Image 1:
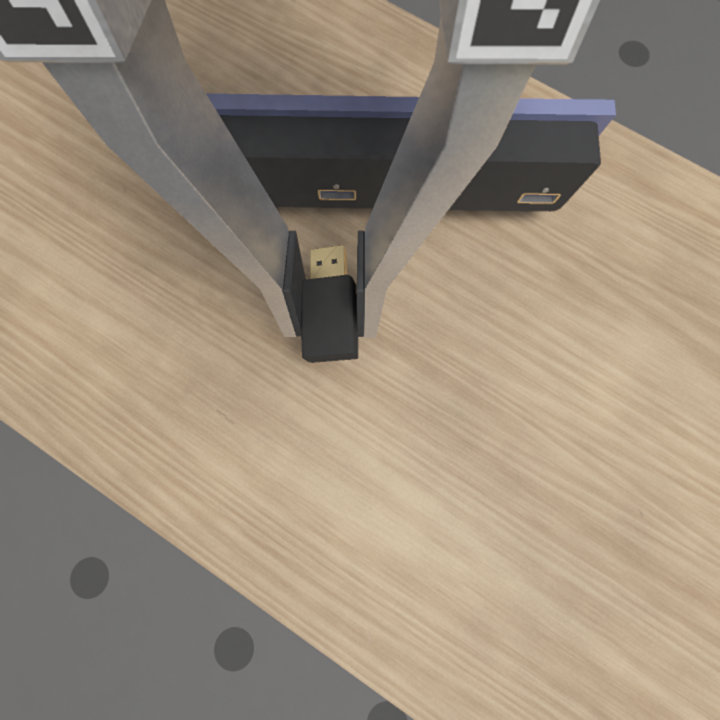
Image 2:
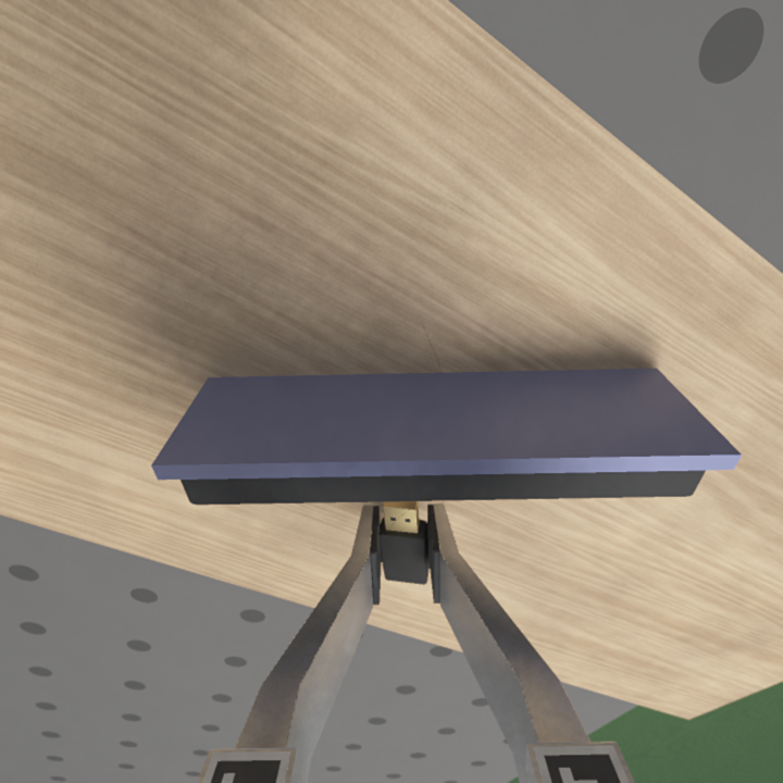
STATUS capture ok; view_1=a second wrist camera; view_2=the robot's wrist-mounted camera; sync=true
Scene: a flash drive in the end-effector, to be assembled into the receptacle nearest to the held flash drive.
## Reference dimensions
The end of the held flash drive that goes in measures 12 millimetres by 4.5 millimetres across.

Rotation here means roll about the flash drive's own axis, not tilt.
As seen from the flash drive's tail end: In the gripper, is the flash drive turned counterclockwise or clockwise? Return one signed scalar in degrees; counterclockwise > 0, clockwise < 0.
11
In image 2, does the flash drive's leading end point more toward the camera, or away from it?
toward
